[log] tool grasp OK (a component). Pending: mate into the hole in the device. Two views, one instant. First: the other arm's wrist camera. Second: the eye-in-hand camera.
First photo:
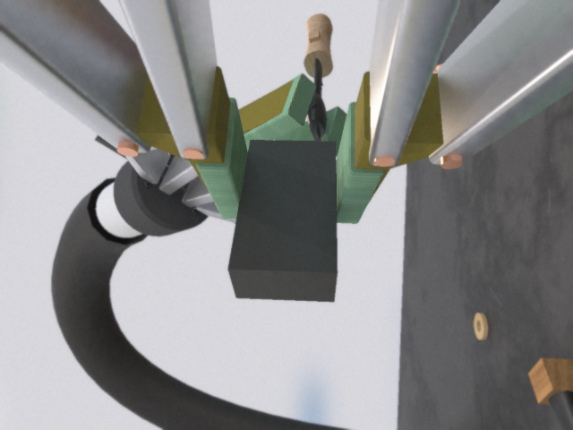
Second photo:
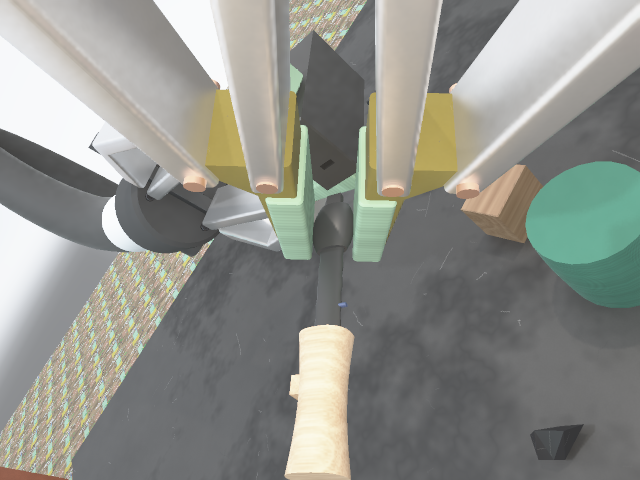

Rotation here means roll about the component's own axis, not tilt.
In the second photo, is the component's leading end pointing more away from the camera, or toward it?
Away
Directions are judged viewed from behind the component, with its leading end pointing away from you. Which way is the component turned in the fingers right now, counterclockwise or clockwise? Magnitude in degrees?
25.1° counterclockwise
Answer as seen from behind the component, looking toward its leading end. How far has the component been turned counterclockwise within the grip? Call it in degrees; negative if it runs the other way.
+25.1
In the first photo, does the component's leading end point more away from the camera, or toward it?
Toward
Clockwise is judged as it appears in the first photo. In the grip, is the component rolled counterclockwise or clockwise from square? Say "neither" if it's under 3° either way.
Clockwise
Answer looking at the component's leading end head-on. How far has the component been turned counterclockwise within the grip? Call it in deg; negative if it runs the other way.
-25.1
